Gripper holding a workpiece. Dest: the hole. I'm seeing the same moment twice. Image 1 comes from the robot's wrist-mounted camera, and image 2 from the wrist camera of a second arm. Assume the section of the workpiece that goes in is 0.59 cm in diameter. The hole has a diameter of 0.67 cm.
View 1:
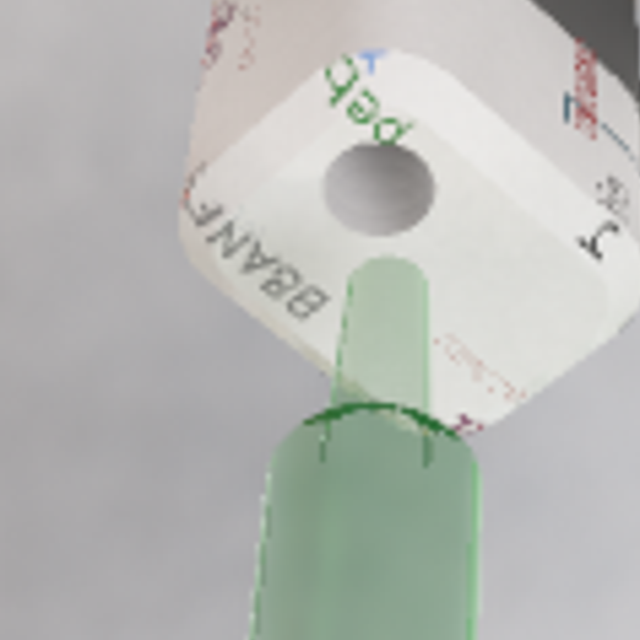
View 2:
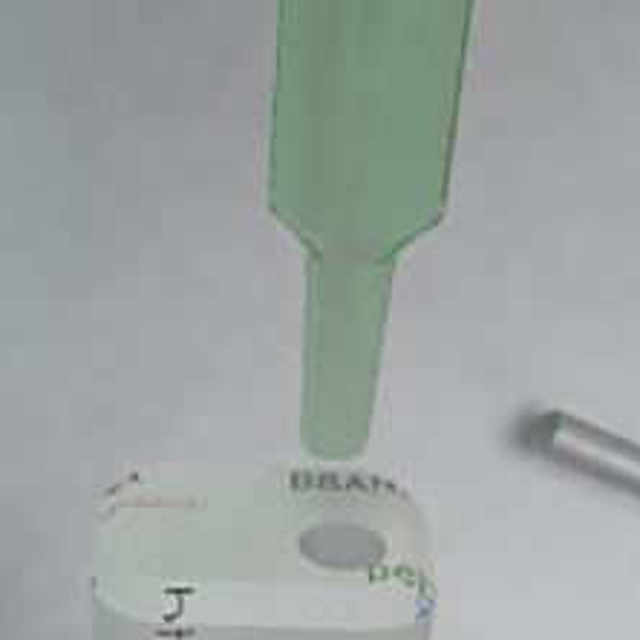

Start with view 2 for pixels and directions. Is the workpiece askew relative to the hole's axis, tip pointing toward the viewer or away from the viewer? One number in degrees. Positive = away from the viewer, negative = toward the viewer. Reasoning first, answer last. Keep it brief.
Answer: If it were straight, the workpiece would be seen about 60° from end-on
It's seen about 60° from end-on
Its tail end leans 60 - 60 = 0°
Final answer: 0
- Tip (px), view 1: (388, 289)
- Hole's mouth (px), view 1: (378, 189)
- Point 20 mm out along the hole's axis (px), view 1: (361, 398)
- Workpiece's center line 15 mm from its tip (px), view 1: (376, 455)
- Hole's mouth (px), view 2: (342, 545)
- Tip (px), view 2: (333, 444)
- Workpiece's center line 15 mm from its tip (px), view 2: (352, 242)
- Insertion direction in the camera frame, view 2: [-0.02, 0.77, 0.63]
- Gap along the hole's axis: 8.7 mm
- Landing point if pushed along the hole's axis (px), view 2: (323, 544)
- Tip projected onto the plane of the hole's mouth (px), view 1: (394, 203)
